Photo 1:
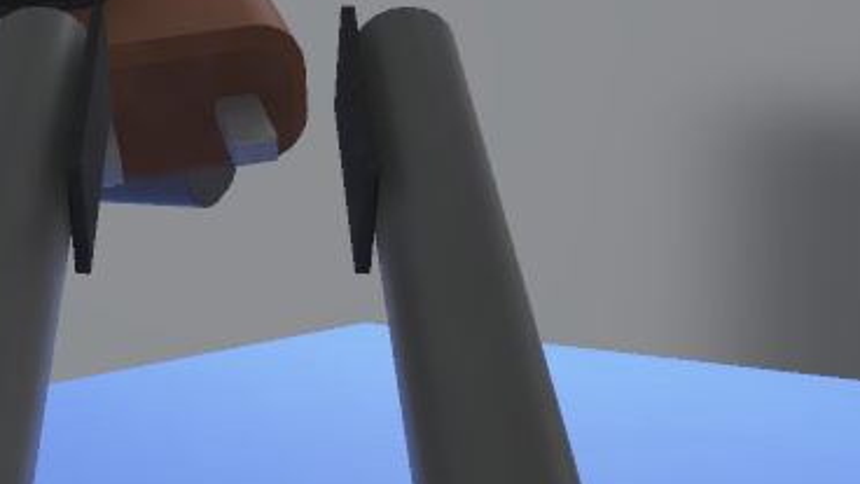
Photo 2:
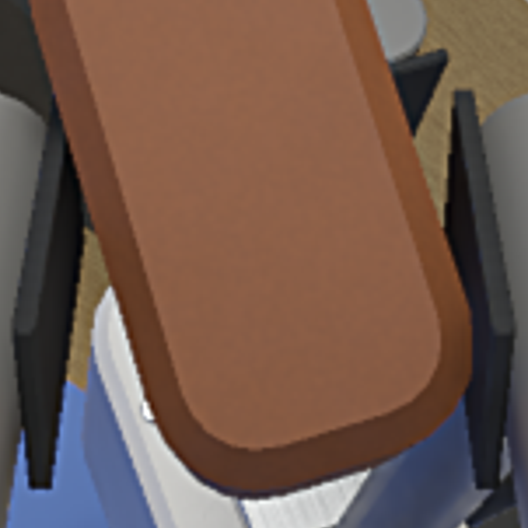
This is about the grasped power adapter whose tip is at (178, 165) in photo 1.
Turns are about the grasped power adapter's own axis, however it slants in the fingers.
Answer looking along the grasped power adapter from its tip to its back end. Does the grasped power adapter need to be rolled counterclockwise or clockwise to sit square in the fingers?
Counterclockwise
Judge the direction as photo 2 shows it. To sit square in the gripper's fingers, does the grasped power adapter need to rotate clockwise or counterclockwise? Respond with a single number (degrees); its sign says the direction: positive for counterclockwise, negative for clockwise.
-17
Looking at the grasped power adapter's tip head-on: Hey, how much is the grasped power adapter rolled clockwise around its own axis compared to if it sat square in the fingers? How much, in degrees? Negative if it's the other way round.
17
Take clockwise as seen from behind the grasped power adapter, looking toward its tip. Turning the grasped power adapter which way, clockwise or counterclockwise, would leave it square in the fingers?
Clockwise
